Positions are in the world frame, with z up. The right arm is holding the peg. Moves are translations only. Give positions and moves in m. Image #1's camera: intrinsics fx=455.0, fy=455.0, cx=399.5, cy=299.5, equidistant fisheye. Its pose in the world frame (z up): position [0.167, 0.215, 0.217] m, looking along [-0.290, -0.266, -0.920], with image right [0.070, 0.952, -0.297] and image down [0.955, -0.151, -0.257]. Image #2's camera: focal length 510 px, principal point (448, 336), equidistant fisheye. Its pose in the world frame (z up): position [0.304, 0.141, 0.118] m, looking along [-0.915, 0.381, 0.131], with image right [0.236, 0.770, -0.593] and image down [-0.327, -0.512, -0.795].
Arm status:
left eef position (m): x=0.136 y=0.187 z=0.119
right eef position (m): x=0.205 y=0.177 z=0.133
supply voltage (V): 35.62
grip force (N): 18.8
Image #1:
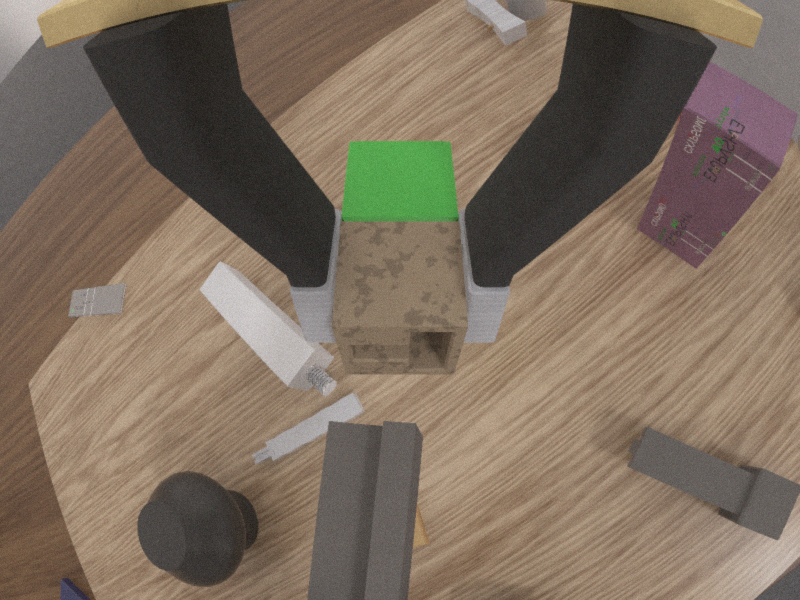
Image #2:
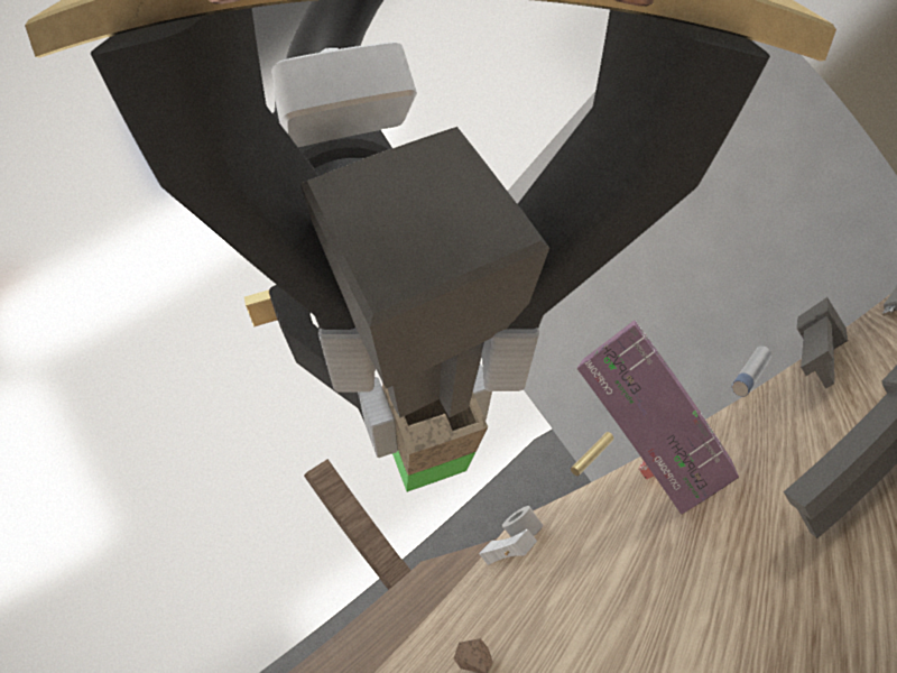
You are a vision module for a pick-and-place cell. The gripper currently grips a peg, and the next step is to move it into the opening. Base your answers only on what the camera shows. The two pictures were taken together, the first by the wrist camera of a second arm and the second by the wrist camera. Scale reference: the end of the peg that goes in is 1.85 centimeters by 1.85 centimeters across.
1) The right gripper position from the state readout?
x=0.205 y=0.177 z=0.133
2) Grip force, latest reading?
18.8 N
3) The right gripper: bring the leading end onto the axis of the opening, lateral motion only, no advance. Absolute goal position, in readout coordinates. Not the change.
x=0.205 y=0.183 z=0.134
